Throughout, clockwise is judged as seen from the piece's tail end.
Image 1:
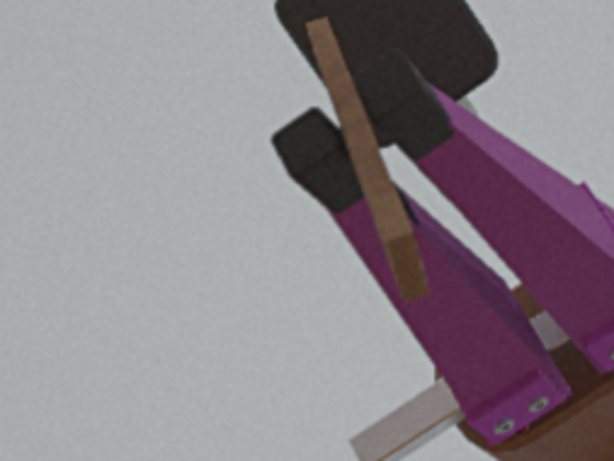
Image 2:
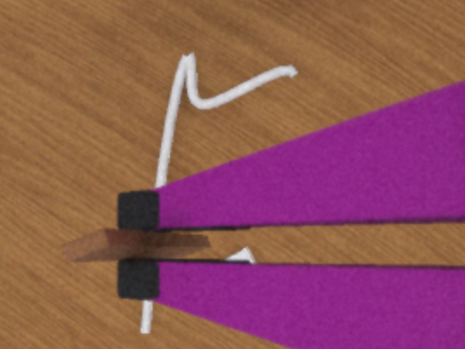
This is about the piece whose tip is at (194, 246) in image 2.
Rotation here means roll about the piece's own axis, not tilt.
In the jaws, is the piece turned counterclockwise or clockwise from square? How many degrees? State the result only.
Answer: Counterclockwise, 19 deg

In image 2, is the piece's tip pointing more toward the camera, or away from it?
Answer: Away

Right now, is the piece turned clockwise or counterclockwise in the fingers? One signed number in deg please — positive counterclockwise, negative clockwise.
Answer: +19
